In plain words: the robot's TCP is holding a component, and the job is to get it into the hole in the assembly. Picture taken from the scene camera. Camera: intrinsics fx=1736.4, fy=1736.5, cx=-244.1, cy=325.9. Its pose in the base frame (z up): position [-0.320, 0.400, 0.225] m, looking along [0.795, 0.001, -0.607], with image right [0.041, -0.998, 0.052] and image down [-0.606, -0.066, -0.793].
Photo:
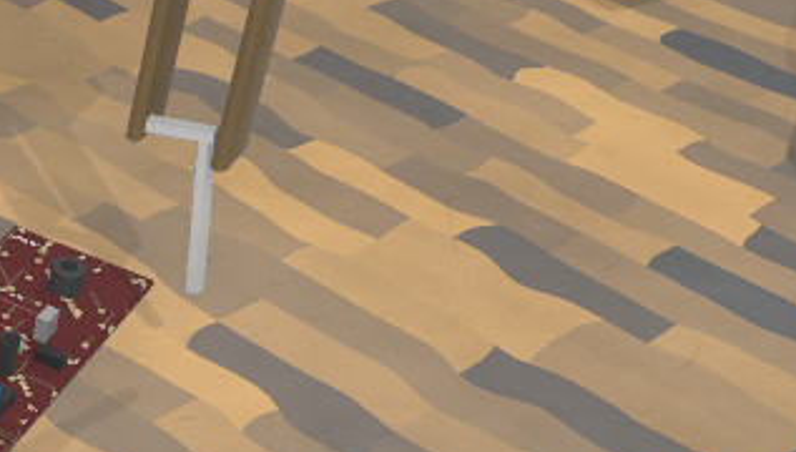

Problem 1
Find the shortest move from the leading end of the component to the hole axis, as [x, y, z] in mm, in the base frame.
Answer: [19.0, 22.4, 0.0]
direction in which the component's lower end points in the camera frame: [0.04, 0.88, 0.48]
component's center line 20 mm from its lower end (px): (200, 202)
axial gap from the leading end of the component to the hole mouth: 9.1 mm
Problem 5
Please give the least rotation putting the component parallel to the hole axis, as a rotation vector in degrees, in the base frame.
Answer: [6, -9, 0]
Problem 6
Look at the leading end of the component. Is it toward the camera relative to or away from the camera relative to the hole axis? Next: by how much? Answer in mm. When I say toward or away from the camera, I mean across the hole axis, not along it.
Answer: toward, 12.8 mm
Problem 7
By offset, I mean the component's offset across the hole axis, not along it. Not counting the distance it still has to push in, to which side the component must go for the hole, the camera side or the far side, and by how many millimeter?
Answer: To the far side, 12.8 mm.
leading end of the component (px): (193, 290)
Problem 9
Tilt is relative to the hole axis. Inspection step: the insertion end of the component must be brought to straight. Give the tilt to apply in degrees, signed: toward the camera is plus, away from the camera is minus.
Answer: -7°
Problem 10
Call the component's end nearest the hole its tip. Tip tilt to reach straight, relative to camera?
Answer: 7° away from the camera.
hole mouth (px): (69, 266)
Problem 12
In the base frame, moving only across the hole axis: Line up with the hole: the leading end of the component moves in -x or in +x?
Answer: +x
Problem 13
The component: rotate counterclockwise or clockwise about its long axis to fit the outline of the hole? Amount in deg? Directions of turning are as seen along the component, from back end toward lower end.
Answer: Hard to tell from this view: somewhere between 22° clockwise and 33° counterclockwise. I'd look again from closer, or from another side.
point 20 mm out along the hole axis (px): (84, 189)
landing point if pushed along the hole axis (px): (184, 325)
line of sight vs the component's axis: 63°
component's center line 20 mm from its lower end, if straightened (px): (213, 210)
